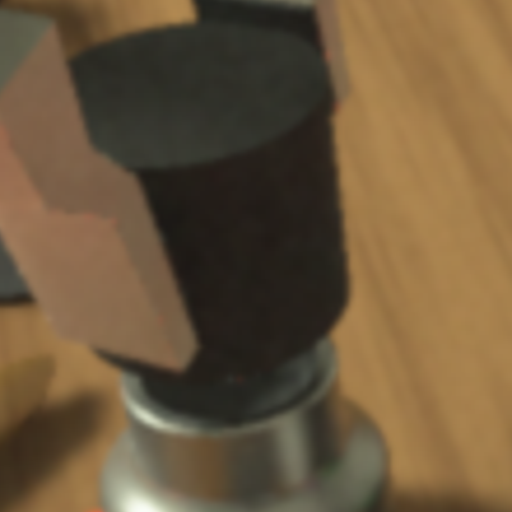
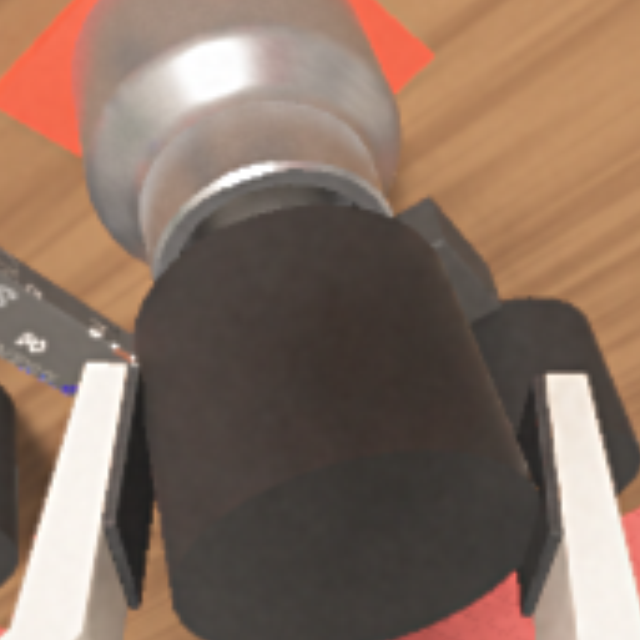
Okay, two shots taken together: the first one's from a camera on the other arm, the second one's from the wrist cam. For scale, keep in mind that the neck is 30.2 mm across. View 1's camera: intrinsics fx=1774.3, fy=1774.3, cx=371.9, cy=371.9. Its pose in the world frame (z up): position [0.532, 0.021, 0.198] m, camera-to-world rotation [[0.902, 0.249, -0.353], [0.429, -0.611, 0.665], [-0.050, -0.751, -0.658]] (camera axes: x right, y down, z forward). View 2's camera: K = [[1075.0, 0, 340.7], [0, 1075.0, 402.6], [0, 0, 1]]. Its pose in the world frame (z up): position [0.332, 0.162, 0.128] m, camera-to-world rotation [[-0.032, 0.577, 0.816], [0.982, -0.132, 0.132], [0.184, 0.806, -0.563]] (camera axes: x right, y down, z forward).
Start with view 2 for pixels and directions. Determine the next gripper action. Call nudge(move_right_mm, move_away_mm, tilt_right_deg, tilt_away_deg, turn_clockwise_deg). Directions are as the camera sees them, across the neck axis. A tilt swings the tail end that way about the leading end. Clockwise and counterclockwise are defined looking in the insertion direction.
nudge(0.3, 0.4, 1, 0, 0)

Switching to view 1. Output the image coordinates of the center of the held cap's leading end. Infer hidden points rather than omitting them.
[215, 300]

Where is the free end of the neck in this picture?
[228, 363]

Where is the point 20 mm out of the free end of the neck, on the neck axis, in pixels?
[209, 240]

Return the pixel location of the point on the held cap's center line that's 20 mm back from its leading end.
[193, 171]

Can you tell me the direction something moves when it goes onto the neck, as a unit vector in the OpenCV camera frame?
[0.08, 0.80, 0.60]

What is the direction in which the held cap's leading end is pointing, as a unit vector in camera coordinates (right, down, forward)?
[0.08, 0.79, 0.61]

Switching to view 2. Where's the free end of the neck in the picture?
[278, 265]

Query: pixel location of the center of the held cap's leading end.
[294, 327]

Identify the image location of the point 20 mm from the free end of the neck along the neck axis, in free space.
[316, 391]

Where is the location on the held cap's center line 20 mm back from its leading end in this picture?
[333, 468]

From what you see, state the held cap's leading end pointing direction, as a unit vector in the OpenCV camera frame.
[-0.23, -0.77, 0.60]

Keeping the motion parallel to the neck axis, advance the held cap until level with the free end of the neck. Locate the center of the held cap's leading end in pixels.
[275, 263]

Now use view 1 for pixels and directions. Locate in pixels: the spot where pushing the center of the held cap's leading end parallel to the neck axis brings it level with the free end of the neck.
[225, 364]
